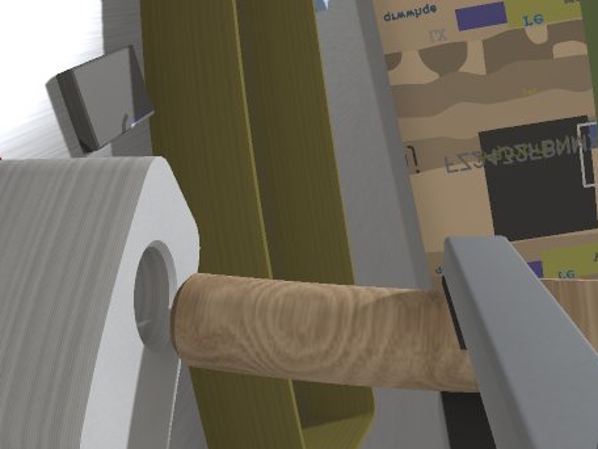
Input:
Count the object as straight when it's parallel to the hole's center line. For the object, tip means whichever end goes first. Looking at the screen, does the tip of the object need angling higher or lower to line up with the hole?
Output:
Lower
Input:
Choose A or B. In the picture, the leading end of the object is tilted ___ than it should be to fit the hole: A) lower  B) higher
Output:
B
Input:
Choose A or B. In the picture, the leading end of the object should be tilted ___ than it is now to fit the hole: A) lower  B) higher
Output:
A
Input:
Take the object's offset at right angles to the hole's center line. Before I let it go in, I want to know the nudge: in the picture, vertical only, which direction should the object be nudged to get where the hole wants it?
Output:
Up
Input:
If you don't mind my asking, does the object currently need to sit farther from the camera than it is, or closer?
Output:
closer
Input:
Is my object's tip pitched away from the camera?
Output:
Yes.
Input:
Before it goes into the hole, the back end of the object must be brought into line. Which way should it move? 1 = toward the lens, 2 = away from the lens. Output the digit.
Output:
2
